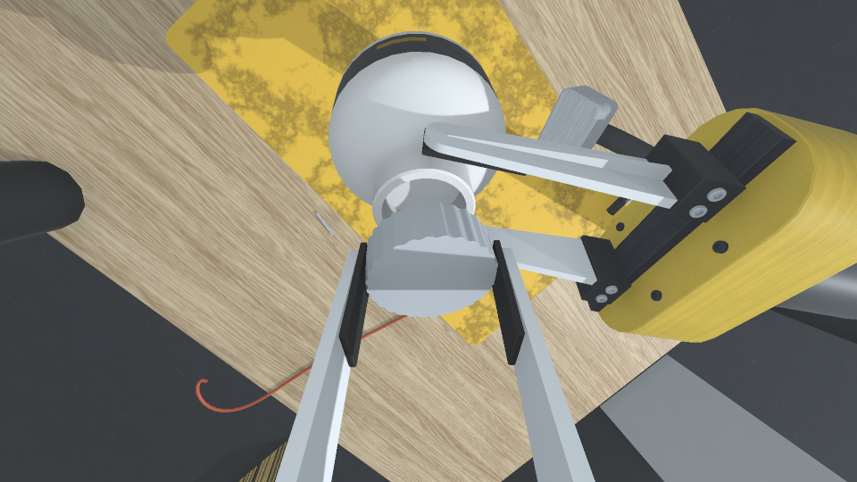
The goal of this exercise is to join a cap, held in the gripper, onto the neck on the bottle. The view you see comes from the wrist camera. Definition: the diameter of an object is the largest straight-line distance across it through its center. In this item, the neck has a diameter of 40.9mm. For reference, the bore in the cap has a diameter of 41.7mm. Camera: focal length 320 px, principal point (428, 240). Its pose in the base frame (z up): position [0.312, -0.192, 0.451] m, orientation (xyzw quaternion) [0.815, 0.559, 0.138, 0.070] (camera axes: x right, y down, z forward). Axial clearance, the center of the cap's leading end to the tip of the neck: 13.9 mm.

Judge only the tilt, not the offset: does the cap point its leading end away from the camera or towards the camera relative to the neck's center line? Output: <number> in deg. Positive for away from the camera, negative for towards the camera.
2
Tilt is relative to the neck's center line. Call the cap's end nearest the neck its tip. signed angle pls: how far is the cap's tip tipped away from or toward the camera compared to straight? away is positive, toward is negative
+2°
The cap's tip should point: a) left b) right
b
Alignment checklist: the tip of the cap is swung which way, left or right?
left
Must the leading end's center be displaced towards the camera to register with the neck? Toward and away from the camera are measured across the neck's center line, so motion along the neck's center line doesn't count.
yes
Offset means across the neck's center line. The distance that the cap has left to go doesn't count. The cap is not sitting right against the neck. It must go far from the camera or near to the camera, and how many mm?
Near to the camera, by 6.4 mm.
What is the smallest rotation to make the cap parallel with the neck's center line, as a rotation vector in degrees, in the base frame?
[3, 2, -1]
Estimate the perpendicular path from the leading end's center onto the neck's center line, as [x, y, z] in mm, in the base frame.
[-5.3, 0.9, 3.4]
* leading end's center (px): (428, 249)
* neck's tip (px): (424, 212)
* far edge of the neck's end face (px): (427, 244)
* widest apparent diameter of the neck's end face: 99 px
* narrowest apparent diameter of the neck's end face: 72 px
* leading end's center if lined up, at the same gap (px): (426, 238)
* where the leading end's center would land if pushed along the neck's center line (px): (425, 223)
